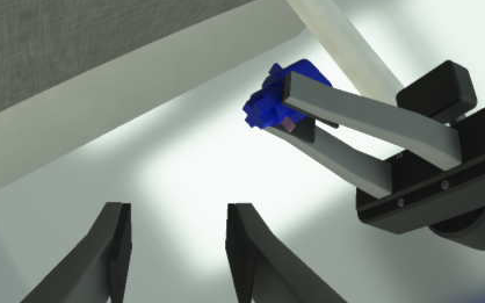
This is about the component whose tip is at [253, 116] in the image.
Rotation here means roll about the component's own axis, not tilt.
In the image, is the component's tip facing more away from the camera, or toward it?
toward
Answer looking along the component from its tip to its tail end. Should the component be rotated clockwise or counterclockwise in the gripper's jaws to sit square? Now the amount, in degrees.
12° clockwise
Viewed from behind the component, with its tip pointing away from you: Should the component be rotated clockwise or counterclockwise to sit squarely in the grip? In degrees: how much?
12° counterclockwise
